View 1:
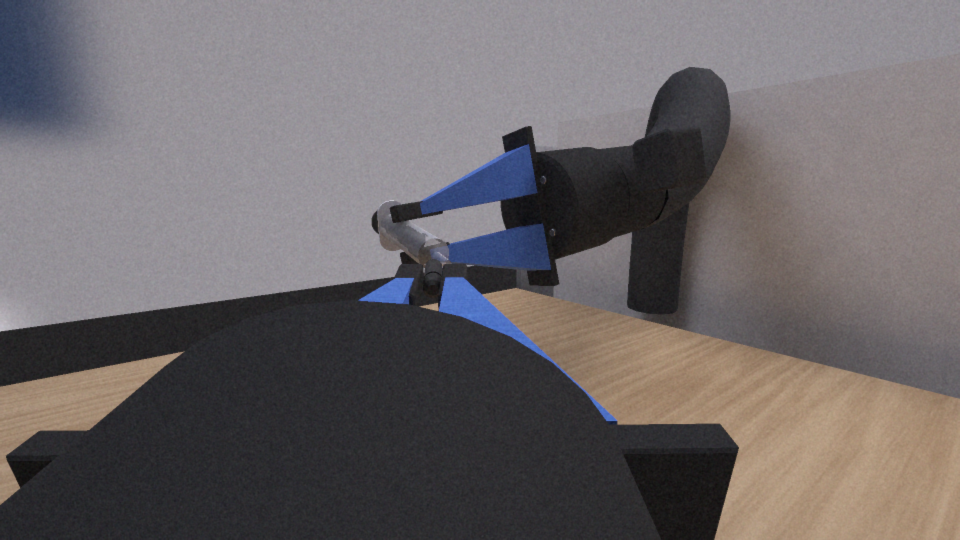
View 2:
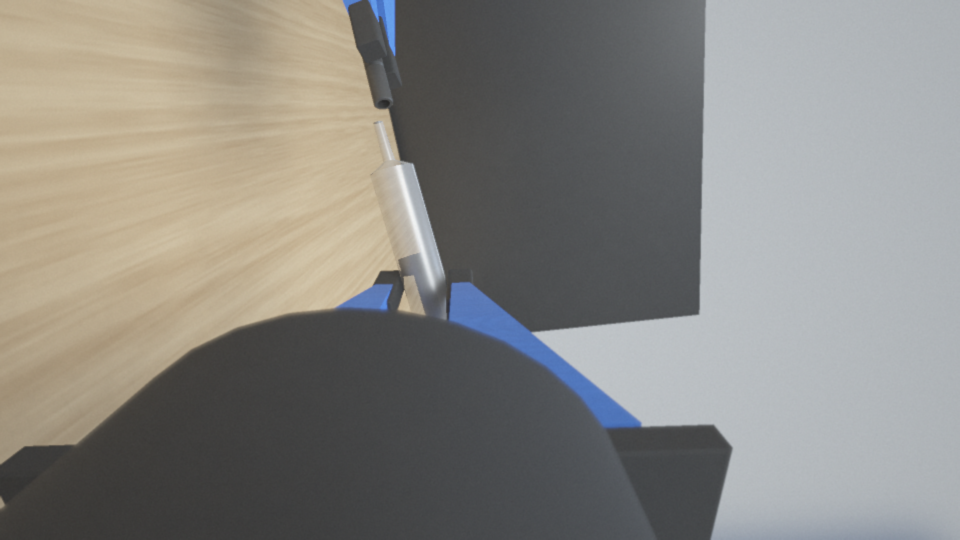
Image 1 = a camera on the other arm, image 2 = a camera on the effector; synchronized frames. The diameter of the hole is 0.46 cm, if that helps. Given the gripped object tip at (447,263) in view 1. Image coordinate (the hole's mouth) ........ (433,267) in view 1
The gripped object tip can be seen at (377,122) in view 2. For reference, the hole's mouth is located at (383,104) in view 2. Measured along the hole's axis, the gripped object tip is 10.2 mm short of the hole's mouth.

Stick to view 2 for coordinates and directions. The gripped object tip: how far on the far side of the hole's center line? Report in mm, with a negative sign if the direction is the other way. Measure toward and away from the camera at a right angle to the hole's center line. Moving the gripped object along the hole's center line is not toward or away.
-5.0

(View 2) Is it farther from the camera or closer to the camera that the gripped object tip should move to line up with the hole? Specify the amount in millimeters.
farther, 5.0 mm

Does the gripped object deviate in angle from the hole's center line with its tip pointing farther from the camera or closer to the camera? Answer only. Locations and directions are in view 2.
closer

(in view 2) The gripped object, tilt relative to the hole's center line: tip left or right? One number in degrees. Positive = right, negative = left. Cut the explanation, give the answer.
-2
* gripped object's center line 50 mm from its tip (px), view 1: (411,239)
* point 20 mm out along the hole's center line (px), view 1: (434,251)
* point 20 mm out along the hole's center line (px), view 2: (396,152)
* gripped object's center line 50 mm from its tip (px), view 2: (418,262)
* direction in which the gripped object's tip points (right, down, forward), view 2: [-0.26, -0.95, -0.14]
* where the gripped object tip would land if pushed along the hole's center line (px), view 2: (371,97)
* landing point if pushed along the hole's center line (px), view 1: (447,272)

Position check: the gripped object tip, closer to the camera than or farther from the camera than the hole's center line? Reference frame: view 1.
farther

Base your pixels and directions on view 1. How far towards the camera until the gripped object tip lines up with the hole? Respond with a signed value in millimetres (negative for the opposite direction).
2.2
